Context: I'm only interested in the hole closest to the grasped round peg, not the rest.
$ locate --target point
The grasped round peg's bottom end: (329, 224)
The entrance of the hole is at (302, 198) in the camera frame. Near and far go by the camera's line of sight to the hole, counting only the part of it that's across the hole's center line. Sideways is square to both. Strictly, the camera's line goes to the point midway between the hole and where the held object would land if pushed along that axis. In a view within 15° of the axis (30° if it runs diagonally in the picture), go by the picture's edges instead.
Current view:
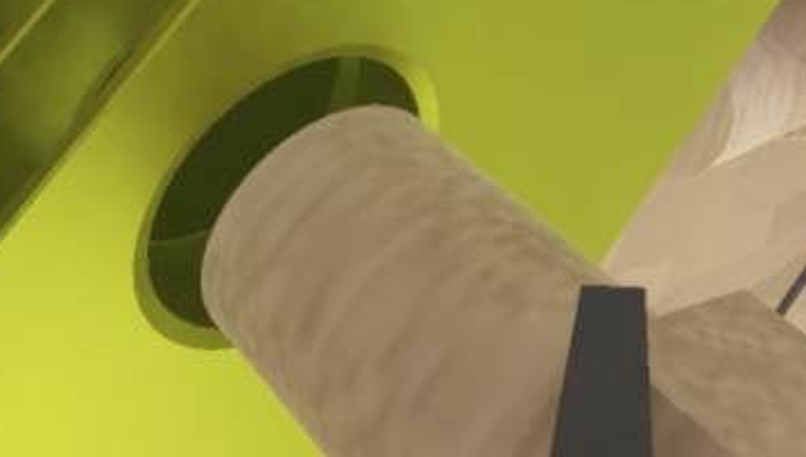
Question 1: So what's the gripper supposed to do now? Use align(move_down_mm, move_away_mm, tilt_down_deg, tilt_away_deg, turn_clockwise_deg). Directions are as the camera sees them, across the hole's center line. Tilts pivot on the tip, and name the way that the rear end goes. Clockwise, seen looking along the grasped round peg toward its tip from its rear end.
align(-0.1, -3.2, -1, 2, 0)
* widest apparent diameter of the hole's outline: 333 px
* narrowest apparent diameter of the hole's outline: 195 px
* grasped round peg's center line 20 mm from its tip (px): (437, 331)
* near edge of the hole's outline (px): (223, 124)
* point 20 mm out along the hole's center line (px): (414, 302)
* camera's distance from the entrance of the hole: 13.2 cm
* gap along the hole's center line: 3 mm
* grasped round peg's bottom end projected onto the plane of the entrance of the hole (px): (315, 210)
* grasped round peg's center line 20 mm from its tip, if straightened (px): (443, 331)
